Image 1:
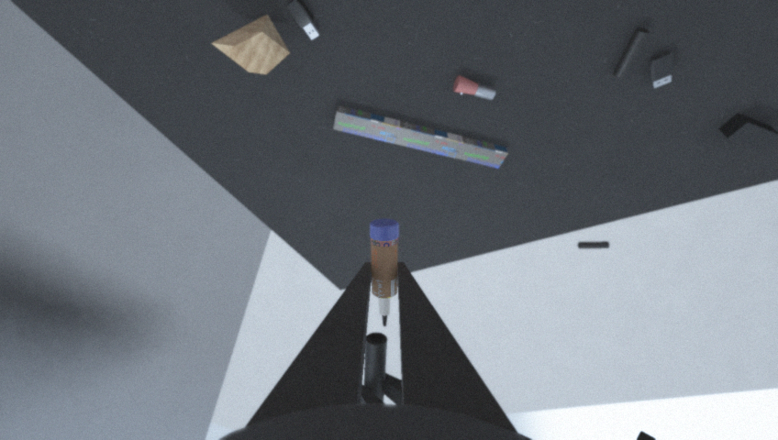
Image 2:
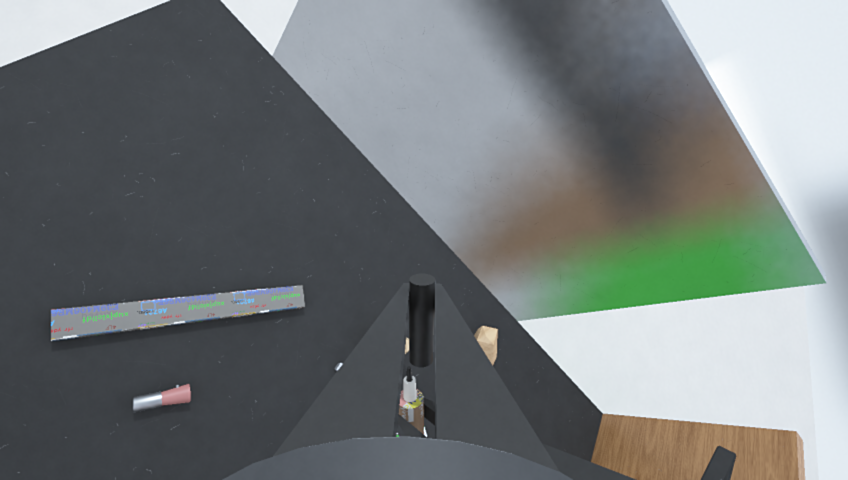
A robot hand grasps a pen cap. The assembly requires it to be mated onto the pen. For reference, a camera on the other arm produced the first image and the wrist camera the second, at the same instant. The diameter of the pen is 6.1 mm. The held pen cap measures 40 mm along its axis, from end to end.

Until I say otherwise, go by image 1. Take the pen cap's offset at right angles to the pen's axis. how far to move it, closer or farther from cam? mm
farther, 3.8 mm

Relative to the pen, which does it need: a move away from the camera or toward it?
away

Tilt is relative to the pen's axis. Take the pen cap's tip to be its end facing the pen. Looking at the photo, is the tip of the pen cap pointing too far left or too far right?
It's pointing too far right.

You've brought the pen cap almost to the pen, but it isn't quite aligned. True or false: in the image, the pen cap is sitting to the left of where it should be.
True

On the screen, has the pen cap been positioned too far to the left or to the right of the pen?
It has been positioned too far to the left.
